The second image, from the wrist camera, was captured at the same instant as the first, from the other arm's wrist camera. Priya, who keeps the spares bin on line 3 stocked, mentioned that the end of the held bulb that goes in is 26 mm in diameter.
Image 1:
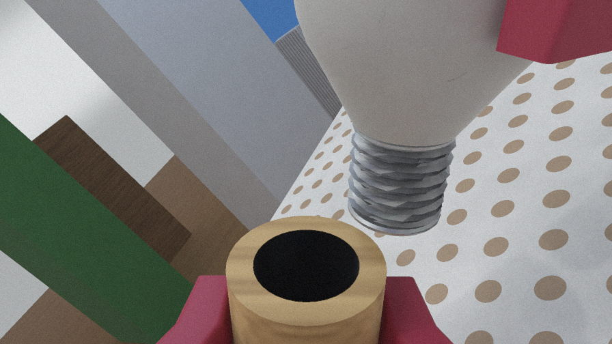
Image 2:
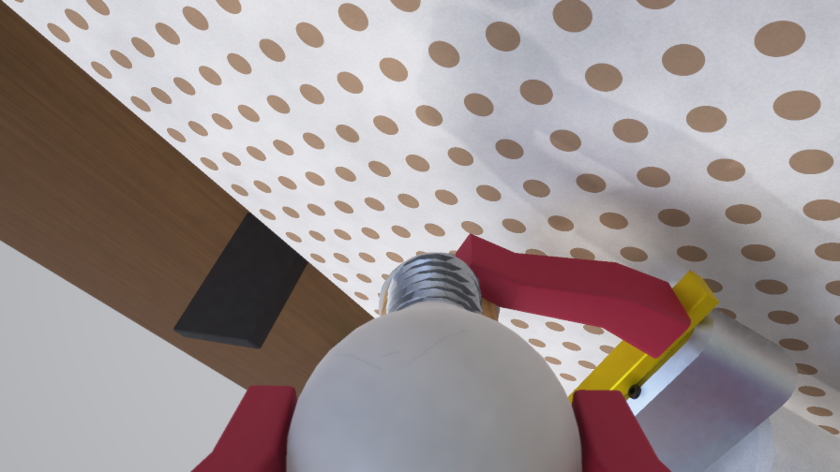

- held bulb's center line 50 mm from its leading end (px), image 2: [433, 417]
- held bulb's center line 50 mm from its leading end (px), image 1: [418, 22]
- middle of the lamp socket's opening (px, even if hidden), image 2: [439, 359]
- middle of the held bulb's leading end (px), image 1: [392, 210]
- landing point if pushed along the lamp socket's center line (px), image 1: [390, 223]
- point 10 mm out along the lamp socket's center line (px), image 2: [439, 381]

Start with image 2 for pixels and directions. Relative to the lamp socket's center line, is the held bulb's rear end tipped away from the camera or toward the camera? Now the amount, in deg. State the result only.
toward, 1.0°
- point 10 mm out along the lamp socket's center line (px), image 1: [306, 230]
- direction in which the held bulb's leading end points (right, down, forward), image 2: [0.03, -0.45, 0.89]
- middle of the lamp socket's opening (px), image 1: [306, 262]
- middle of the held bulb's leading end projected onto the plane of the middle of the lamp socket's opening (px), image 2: [434, 281]
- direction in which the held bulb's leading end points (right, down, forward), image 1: [-0.02, 0.87, 0.49]

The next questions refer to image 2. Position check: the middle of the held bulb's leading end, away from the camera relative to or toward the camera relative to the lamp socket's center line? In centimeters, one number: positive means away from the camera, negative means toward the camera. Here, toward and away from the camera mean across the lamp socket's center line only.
-2.88
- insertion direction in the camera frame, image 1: [0.00, 0.87, 0.50]
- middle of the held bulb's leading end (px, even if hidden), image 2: [434, 289]
